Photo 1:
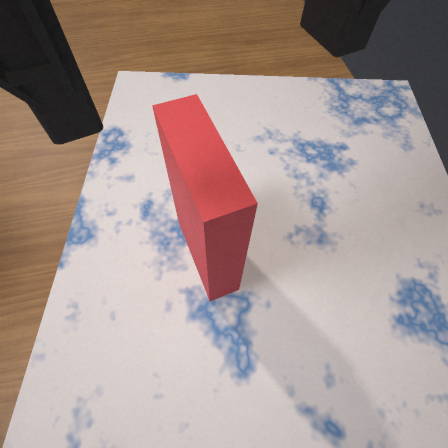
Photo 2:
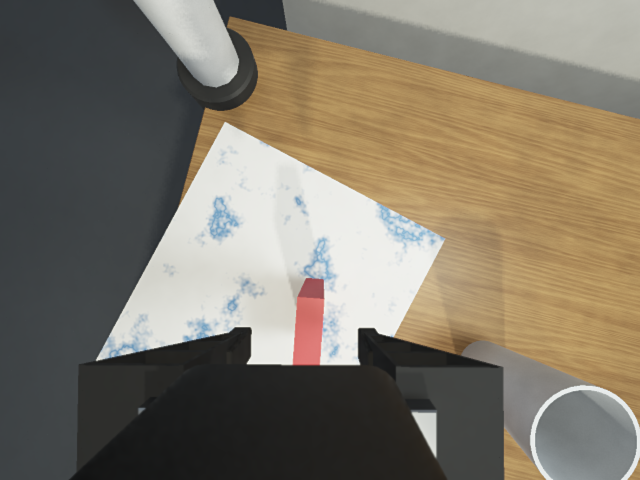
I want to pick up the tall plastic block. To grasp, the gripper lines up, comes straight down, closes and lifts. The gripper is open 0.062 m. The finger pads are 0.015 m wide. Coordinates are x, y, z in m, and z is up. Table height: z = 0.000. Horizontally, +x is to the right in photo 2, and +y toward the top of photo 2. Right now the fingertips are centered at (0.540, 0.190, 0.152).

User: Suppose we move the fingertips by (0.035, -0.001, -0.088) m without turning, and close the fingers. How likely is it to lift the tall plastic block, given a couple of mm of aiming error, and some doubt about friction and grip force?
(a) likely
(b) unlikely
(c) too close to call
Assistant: b
